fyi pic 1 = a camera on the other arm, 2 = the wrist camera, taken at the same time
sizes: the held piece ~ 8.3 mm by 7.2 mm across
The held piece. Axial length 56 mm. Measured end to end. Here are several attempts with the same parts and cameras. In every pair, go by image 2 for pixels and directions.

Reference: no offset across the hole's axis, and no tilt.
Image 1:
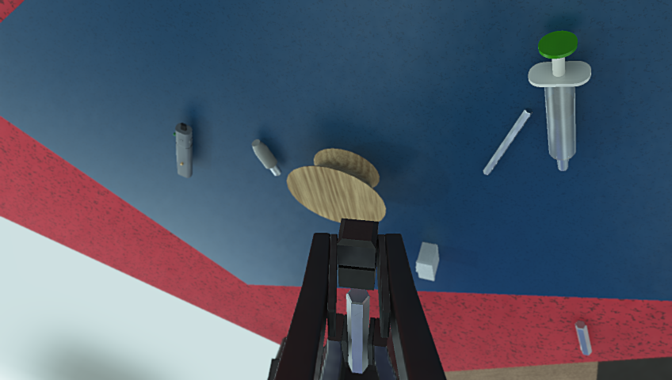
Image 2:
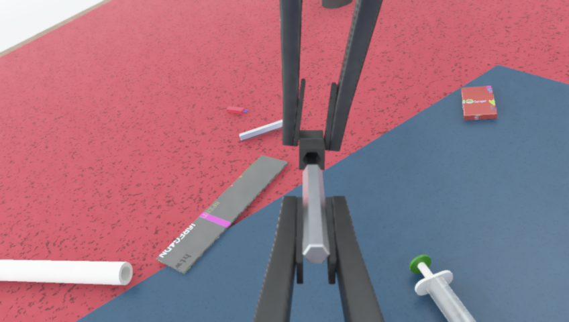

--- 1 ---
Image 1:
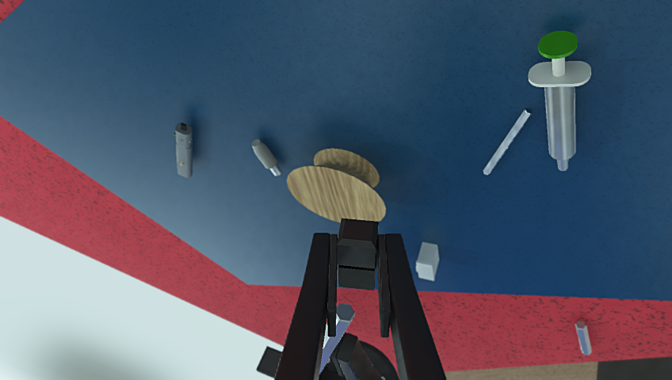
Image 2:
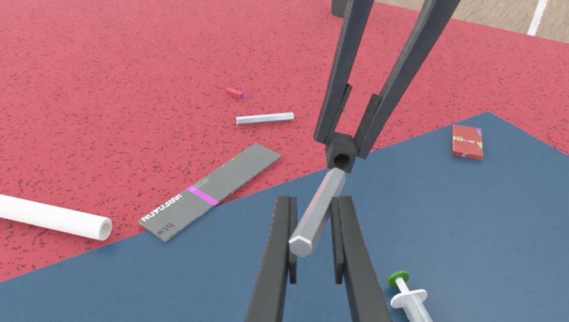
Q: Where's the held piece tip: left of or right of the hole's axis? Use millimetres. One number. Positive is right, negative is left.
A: -3.2
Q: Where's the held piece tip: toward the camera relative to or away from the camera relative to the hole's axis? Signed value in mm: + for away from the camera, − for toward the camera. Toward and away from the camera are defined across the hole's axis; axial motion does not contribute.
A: -3.9
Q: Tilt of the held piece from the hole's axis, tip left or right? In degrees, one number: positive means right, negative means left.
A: 15
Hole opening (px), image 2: (341, 161)

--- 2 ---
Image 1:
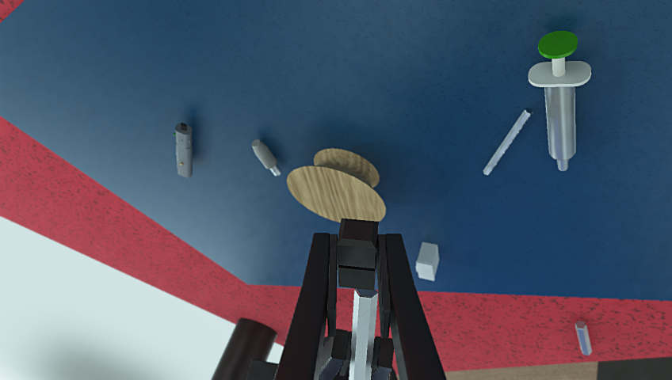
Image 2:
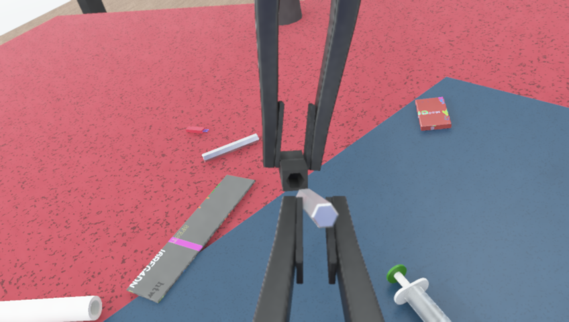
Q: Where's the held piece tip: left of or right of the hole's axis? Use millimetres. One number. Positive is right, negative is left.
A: 2.1
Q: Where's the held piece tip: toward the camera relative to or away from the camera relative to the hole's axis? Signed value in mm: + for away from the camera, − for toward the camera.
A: 2.7
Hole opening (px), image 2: (295, 180)

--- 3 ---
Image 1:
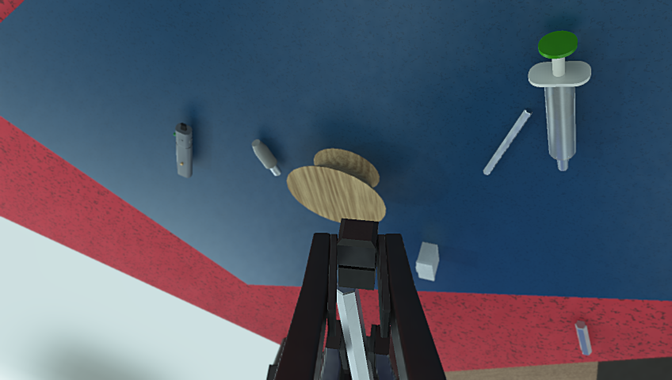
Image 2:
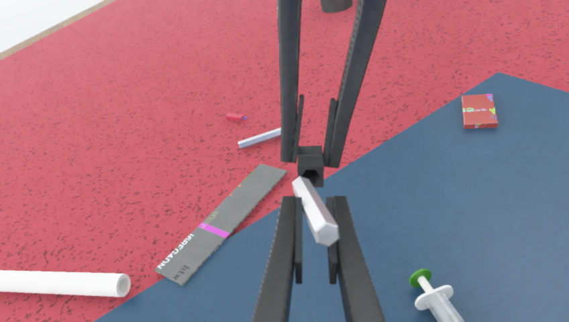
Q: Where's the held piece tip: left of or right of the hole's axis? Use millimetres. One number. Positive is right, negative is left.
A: -4.2
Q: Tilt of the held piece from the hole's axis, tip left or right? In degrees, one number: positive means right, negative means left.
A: -9
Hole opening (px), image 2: (310, 177)
